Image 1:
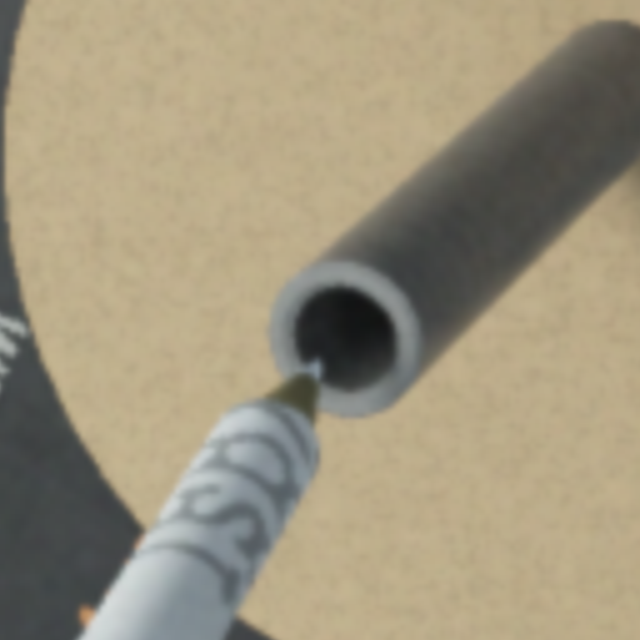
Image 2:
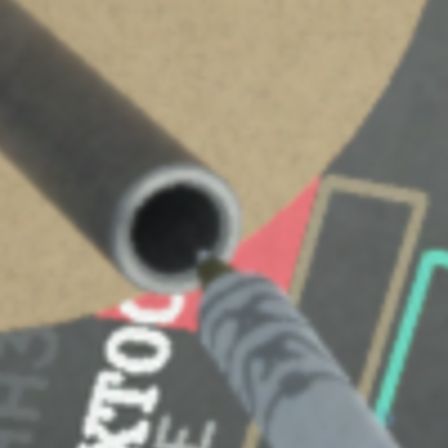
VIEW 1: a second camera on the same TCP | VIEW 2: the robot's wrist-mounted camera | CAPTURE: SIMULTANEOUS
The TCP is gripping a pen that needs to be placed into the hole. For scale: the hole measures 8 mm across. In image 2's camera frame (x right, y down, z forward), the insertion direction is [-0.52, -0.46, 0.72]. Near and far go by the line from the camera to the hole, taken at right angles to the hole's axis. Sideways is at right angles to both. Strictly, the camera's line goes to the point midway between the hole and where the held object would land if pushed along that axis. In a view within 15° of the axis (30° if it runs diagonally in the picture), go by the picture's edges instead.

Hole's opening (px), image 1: (341, 342)
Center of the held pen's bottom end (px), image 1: (316, 366)
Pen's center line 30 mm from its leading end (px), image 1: (197, 565)
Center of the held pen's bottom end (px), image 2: (200, 254)
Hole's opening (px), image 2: (178, 232)
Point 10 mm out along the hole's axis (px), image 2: (225, 275)
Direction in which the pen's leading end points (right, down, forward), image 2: [-0.40, -0.47, 0.79]
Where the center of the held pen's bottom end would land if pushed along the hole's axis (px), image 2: (178, 233)
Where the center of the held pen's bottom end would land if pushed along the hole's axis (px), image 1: (342, 341)

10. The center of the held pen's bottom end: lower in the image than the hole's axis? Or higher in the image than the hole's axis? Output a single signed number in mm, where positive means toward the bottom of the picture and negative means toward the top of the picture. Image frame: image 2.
0.1

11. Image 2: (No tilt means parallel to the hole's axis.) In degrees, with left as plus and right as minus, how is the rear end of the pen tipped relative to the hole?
+8°

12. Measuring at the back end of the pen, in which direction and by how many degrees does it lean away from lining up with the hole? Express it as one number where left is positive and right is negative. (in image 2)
+8°
